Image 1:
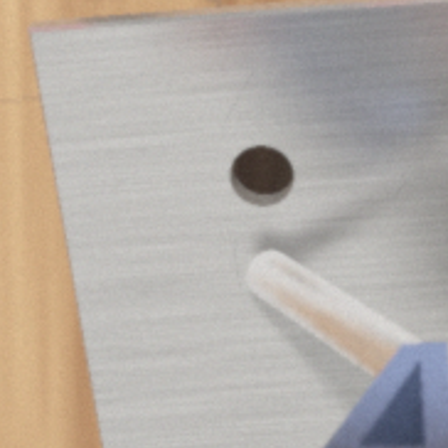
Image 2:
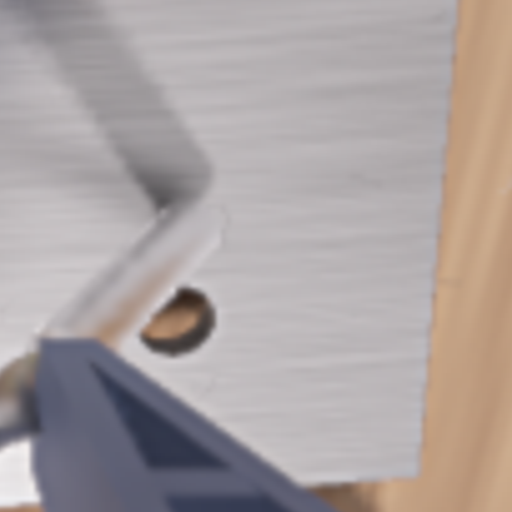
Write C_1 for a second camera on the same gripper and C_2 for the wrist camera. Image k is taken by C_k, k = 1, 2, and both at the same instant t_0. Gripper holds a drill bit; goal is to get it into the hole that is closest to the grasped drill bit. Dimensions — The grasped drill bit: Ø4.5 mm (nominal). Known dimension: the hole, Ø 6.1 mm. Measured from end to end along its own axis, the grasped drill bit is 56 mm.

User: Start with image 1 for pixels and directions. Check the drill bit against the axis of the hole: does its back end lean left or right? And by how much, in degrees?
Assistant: 32° right
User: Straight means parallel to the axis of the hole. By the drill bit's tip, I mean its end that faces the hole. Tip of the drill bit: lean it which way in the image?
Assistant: Right
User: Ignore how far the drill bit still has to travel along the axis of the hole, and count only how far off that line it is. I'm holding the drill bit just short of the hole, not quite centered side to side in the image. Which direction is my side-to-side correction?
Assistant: Leftward.
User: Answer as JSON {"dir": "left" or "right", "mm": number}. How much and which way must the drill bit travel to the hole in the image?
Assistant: {"dir": "left", "mm": 2.3}
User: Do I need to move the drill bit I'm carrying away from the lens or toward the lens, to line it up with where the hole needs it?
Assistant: I need to move it toward the lens.
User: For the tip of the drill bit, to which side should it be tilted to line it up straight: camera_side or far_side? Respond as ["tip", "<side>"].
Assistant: ["tip", "camera_side"]
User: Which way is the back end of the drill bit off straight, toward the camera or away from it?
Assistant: Toward the camera, by 10°.
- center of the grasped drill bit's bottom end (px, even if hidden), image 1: (265,271)
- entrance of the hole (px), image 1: (262,176)
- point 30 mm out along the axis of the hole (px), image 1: (226,314)
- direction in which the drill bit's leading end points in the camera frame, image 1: [-0.55, -0.28, 0.78]
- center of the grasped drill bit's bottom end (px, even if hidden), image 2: (192,225)
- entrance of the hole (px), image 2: (175,321)
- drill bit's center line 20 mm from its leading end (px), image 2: (87,332)
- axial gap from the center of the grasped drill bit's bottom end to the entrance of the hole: 2.1 mm
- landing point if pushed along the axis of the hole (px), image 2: (184,214)
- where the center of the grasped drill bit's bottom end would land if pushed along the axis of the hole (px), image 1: (267,262)
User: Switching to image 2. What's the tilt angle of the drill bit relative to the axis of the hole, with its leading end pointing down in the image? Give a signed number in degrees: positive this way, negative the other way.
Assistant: -1
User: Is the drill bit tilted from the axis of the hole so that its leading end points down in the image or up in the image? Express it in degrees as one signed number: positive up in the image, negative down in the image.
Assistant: 1
